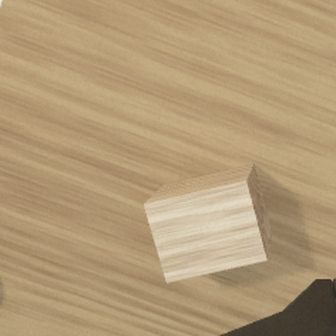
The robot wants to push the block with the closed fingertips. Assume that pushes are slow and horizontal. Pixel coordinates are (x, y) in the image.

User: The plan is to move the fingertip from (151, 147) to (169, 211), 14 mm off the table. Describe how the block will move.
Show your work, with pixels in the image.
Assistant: In the image, it goes mostly down.
The center of mass is at (212, 219). Projected to the push's height, it's at (215, 215).
The push's line passes left of the center of mass.
Pushing down, left of the center of mass, turns it counterclockwise.
Answer: It slides, and turns counterclockwise by about 35° (seen from above).
